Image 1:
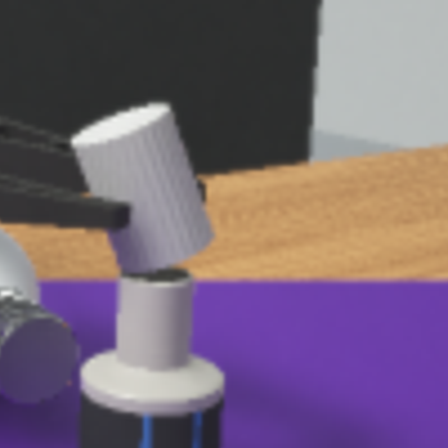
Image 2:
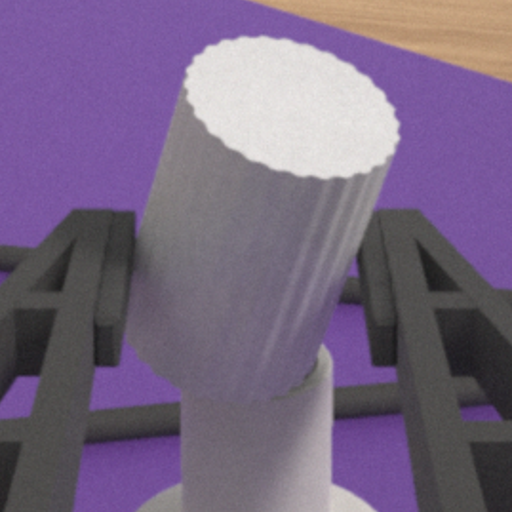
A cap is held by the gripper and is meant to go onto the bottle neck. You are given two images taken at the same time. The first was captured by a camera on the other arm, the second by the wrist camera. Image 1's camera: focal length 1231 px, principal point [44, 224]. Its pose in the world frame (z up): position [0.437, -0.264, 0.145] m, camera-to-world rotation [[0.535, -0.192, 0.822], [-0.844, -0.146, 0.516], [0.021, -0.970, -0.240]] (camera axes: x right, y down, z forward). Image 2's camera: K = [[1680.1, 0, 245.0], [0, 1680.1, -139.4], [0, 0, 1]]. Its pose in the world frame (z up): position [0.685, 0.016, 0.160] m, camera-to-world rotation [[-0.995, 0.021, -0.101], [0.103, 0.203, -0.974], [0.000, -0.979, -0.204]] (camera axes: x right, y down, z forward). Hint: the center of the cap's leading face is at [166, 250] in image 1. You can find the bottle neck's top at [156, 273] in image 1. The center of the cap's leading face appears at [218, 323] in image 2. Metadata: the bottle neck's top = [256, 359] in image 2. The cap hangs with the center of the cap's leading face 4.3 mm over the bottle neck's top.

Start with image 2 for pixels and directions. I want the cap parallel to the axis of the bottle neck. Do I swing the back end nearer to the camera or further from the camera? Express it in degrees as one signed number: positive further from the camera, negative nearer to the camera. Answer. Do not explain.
17
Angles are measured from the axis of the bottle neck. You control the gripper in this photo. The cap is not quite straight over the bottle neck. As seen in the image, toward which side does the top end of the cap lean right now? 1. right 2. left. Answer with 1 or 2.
1
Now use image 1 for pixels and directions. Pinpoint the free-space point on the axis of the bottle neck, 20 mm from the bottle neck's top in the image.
[160, 183]
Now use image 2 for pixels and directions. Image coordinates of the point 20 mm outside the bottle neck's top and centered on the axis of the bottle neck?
[256, 184]
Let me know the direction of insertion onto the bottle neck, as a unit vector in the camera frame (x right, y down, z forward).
[0.00, 0.98, 0.20]
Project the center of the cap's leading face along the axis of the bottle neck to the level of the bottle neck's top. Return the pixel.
[218, 360]
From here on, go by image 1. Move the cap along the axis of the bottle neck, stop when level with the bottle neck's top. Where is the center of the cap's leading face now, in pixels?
[165, 269]
